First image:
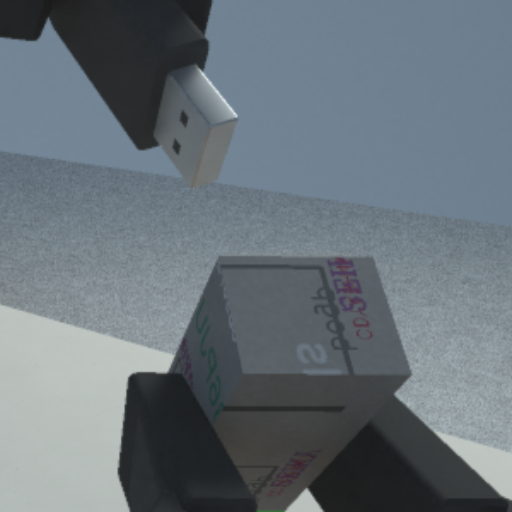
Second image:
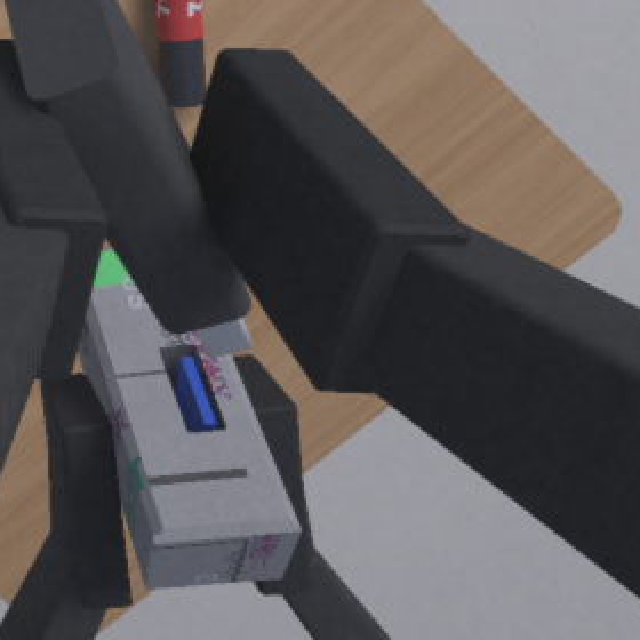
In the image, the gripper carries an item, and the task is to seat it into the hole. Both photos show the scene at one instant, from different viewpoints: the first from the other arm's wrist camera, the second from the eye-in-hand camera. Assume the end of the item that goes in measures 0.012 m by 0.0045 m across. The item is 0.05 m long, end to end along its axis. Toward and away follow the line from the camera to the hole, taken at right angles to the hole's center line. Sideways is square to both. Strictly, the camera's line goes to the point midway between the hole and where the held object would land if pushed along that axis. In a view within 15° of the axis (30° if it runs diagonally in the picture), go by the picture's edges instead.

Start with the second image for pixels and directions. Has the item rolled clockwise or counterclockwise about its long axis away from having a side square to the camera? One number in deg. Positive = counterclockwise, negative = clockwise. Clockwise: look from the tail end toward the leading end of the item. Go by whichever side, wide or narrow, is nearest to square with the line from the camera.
-8.8
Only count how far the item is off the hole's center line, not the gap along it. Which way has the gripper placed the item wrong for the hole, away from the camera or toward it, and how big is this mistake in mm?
Toward the camera, 5.6 mm.
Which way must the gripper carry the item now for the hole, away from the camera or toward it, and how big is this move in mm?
Away from the camera, 5.6 mm.
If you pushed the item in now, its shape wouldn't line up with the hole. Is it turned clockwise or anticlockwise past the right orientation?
It's turned clockwise past it.
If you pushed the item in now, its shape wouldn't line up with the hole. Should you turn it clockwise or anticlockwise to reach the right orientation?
Turn it anticlockwise.
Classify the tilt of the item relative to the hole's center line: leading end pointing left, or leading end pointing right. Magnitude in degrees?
Right, 18.7°
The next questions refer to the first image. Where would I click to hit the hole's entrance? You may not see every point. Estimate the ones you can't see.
(253, 343)
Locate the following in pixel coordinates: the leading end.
(214, 155)
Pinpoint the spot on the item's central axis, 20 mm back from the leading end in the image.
(147, 66)
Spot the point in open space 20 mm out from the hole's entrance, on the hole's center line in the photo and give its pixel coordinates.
(227, 224)
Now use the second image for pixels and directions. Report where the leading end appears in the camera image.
(215, 305)
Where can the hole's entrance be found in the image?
(191, 387)
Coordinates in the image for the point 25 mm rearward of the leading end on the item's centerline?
(146, 182)
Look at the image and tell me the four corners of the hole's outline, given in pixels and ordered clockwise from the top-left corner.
(157, 347), (195, 343), (227, 429), (187, 433)
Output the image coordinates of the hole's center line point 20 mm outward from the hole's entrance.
(209, 302)
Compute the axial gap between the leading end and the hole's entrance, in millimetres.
28.1 mm
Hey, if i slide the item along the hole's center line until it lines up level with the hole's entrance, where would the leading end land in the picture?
(189, 426)
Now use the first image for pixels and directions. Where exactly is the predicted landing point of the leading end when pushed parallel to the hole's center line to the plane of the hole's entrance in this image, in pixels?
(251, 319)
